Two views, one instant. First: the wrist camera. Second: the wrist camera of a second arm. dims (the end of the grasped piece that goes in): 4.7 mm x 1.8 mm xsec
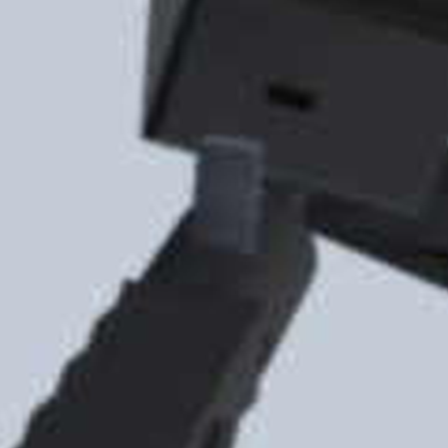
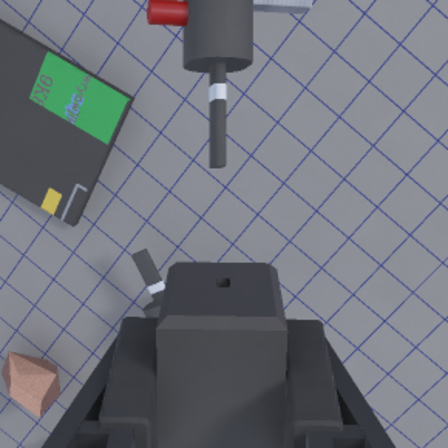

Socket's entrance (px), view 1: (289,98)
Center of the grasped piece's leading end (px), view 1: (283,187)
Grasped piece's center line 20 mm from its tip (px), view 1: (227,280)
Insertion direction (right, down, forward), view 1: [0.08, -0.57, 0.81]
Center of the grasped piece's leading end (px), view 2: (217,167)
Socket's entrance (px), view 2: (223,282)
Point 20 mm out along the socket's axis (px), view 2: (225,147)
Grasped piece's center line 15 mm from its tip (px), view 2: (217,60)
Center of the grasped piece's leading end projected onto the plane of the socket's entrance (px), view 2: (216,281)
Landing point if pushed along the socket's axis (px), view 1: (279,106)

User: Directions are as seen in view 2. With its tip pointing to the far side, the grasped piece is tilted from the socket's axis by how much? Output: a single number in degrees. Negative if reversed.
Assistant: -15

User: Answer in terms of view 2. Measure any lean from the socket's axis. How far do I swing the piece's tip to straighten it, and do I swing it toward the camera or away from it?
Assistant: 15°, away from the camera

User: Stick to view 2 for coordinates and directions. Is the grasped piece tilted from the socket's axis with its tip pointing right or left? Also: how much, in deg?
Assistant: 1° right

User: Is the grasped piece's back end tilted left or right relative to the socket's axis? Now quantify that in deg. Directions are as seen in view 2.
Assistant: 1° left

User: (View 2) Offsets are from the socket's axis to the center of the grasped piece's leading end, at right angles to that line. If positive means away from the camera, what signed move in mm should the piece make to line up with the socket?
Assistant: -0.7 mm

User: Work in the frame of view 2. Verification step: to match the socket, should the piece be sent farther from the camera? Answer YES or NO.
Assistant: NO
